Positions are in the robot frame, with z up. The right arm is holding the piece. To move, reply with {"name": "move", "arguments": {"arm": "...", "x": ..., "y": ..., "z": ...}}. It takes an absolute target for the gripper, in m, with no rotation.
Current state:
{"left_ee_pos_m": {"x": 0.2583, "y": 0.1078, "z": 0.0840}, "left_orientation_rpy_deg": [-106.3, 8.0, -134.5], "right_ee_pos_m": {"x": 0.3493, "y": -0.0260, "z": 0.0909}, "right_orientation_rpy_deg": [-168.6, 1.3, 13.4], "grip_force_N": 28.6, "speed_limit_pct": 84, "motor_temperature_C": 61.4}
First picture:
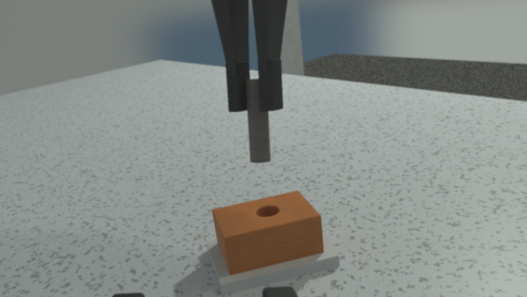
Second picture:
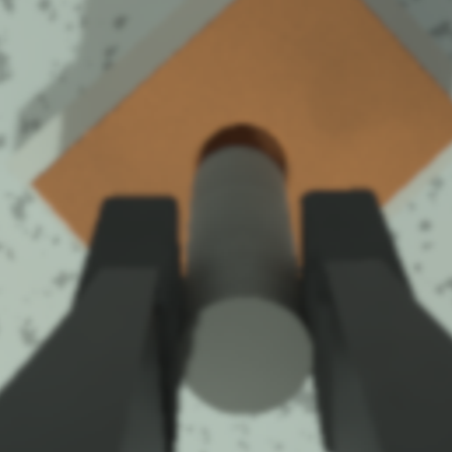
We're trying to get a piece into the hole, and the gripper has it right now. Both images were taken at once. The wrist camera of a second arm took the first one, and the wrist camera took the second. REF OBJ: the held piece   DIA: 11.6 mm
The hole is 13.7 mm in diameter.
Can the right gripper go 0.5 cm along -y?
{"name": "move", "arguments": {"arm": "right", "x": 0.3493, "y": -0.0310, "z": 0.0909}}
